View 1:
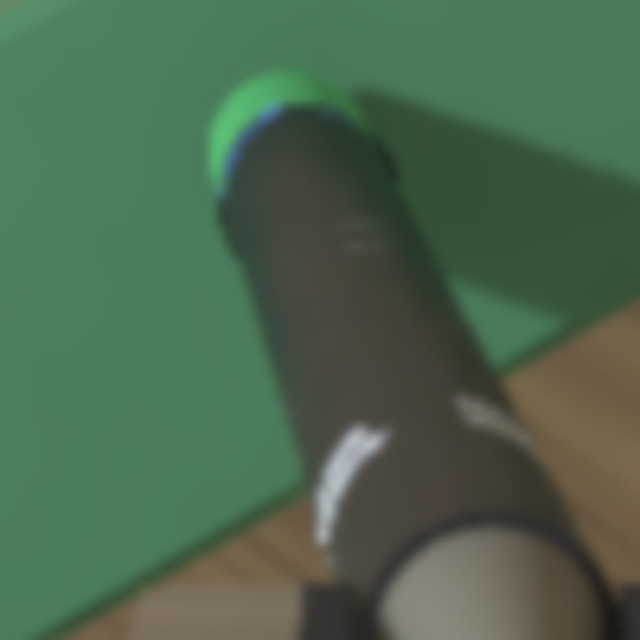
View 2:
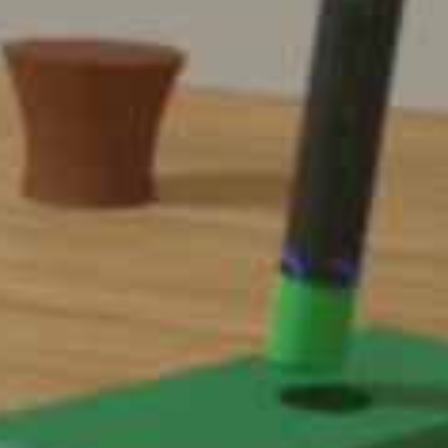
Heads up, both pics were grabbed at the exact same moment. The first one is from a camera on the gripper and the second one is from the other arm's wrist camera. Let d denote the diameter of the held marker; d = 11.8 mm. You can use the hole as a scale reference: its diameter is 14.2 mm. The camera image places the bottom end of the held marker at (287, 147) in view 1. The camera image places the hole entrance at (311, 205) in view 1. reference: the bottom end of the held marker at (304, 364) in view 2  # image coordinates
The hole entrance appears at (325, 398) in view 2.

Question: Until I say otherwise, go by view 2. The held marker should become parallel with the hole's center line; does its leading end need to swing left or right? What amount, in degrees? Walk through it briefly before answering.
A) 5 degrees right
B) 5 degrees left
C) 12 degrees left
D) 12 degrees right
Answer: Leading end at (304, 364)
30 mm back along its center line: (337, 160)
If it were straight, that would be at (317, 159)
The difference has a component of 19.4 px right
At about 7.11 px/mm, that's 19.4 / 7.11 = 2.7 mm
Its back end leans asin(2.7 / 30) = 5° that way, so its leading end points left
So: A

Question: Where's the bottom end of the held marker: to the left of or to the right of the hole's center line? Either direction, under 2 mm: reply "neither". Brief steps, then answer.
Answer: Leading end at (304, 364), hole at (325, 398)
Gap along the axis ≈ 3.7 mm
Pushed straight in, it lands at (303, 388)
Its miss has a component of 23.3 px left
Scale that way ≈ 6.99 px/mm
Offset = 23.3 / 6.99 = 3.3 mm
So: left

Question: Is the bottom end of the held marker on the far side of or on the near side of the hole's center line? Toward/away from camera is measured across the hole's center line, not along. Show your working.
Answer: Leading end at (304, 364), hole at (325, 398)
Gap along the axis ≈ 3.7 mm
Pushed straight in, it lands at (303, 388)
Its miss has a component of 8.2 px to the far side
Scale that way ≈ 1.97 px/mm
Offset = 8.2 / 1.97 = 4.2 mm
So: far side

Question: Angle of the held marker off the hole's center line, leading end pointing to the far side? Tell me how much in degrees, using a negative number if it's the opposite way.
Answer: 0
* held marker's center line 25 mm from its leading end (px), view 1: (316, 218)
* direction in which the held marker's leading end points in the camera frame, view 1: [-0.09, -0.08, 0.99]
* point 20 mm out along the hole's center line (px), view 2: (334, 261)
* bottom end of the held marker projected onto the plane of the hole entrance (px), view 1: (288, 139)

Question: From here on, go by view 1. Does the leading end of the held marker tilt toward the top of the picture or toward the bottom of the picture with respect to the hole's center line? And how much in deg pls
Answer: 1 degree up
